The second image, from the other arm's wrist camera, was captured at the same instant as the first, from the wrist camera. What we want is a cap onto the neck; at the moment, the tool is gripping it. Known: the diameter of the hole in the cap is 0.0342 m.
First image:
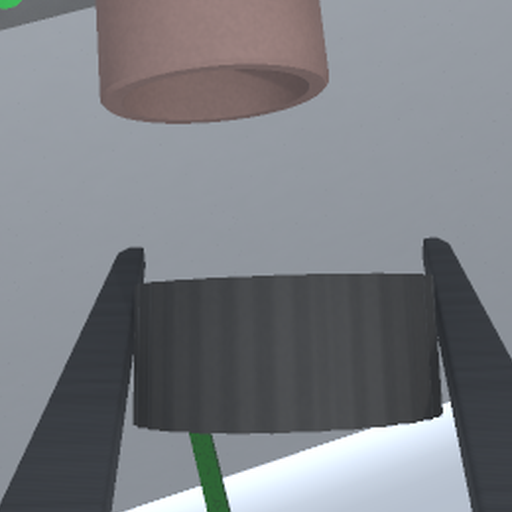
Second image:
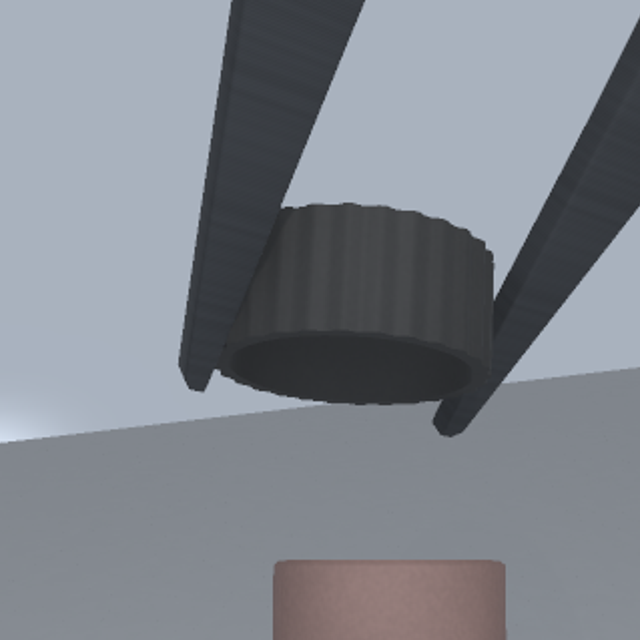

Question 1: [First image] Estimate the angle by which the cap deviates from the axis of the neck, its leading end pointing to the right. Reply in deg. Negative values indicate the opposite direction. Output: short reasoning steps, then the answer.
Leading end at [284, 281]
10 mm back along its center line: [286, 361]
If it were straight, that would be at [292, 361]
The difference has a component of 6.0 px to the left
At about 7.78 px/mm, that's 6.0 / 7.78 = 0.8 mm
Its tail end leans asin(0.8 / 10) = 5° that way, so its leading end points to the right
=> 5
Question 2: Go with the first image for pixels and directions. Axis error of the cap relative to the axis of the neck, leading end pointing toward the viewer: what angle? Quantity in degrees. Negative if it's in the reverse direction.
3
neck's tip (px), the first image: [216, 96]
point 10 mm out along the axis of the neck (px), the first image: [222, 166]
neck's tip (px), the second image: [389, 560]
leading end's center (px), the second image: [351, 372]
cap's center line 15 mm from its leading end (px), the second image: [356, 270]
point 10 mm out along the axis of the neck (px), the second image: [389, 489]
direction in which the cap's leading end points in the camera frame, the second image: [-0.04, 0.98, -0.21]
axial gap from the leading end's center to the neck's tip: 26.1 mm
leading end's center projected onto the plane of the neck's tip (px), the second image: [350, 560]
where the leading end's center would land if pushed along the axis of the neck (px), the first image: [264, 89]
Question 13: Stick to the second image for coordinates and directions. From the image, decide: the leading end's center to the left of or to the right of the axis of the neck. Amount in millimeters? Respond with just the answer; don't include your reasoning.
left, 5.3 mm
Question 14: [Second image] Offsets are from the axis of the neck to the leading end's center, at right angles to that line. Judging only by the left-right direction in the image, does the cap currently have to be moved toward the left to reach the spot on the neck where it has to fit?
No
